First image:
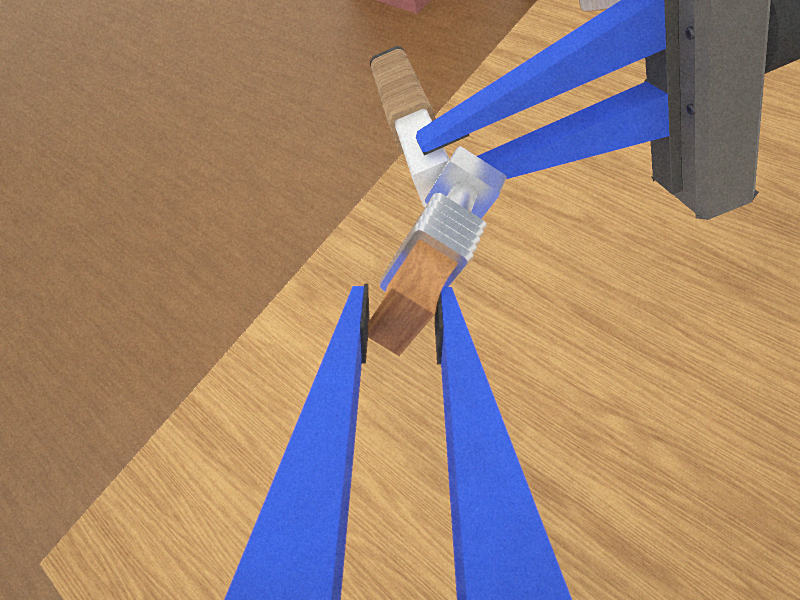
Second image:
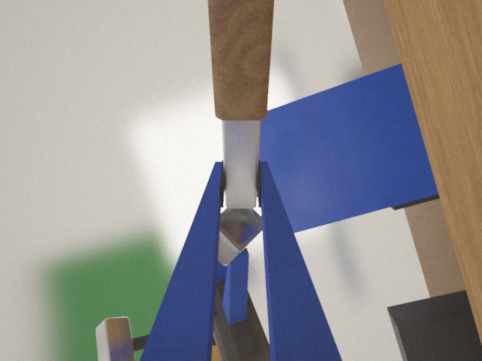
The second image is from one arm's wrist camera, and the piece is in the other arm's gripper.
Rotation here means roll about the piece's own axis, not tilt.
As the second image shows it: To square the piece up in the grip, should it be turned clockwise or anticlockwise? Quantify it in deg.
clockwise, 24.6 degrees
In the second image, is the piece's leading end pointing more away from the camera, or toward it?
toward
